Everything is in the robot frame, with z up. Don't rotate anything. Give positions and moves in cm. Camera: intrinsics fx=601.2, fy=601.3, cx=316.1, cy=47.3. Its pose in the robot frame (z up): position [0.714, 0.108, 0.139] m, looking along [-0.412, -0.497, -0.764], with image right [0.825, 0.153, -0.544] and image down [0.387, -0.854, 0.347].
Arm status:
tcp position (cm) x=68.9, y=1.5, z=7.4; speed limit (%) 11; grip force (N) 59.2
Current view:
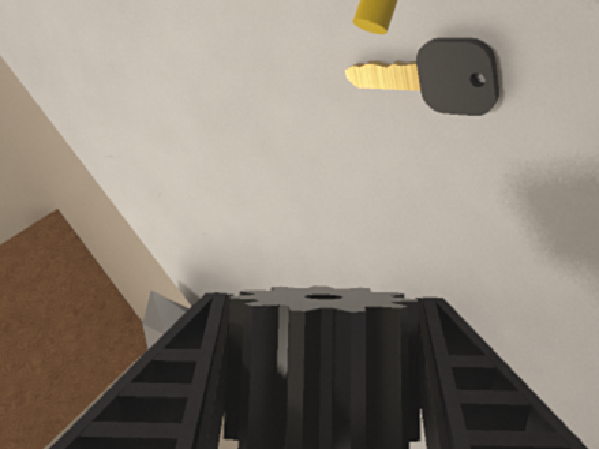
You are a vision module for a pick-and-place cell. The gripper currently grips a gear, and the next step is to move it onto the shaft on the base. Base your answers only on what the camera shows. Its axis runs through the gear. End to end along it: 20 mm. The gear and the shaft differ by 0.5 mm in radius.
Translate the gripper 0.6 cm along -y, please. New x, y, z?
x=68.9, y=0.9, z=7.4
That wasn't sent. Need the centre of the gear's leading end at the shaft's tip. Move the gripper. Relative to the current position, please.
x=-0.8, y=4.5, z=-1.2
